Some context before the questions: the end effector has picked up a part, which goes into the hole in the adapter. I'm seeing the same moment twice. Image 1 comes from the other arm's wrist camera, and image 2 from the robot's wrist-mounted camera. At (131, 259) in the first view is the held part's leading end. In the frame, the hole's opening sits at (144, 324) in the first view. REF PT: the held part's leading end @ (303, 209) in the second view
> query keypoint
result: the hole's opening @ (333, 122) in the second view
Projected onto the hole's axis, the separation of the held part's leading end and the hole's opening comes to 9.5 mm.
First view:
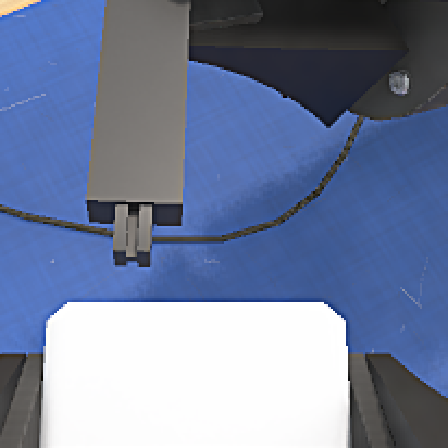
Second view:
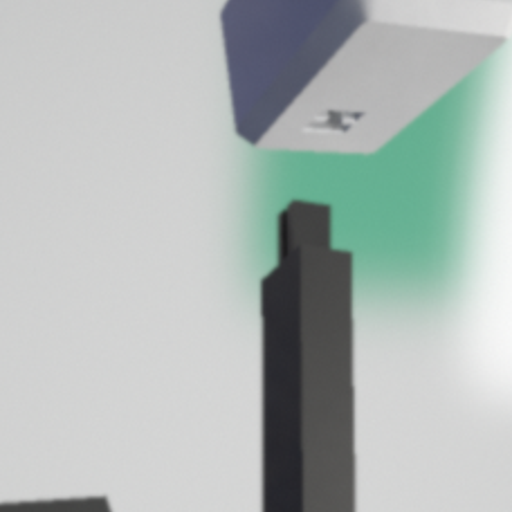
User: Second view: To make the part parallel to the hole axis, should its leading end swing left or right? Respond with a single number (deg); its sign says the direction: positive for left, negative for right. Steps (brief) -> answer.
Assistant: Leading end at (303, 209)
30 mm back along its center line: (306, 472)
If it were straight, that would be at (338, 471)
The difference has a component of 31.0 px left
At about 8.98 px/mm, that's 31.0 / 8.98 = 3.5 mm
Its tail end leans asin(3.5 / 30) = 7° that way, so its leading end points right
=> 7
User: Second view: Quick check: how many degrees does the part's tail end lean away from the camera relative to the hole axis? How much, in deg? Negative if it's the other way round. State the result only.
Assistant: -5
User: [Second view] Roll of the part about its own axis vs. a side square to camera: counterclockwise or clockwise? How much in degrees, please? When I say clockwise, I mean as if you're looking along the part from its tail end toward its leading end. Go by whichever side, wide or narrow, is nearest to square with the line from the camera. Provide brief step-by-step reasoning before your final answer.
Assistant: Across its leading end, its midline runs from (284, 206) to (322, 212)
Square to the camera, that would run from (283, 209) to (324, 209)
So it's rolled about 23° clockwise
=> Clockwise, 23°
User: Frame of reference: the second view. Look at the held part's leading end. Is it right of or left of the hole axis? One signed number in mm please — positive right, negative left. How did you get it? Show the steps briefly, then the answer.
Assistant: Leading end at (303, 209), hole at (333, 122)
Gap along the axis ≈ 9.5 mm
Pushed straight in, it lands at (292, 127)
Its miss has a component of 40.9 px left
Scale that way ≈ 8.82 px/mm
Offset = 40.9 / 8.82 = 4.6 mm
=> -4.6
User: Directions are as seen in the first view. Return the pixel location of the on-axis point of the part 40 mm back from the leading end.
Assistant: (147, 19)
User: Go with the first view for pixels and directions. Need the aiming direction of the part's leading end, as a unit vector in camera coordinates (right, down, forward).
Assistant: [-0.02, 0.88, -0.48]
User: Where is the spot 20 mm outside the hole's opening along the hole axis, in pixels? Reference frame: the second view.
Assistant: (356, 295)
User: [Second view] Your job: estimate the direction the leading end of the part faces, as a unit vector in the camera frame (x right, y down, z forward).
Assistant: [-0.01, -0.99, 0.11]
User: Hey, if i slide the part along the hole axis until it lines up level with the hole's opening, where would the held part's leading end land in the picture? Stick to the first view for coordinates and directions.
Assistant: (129, 332)
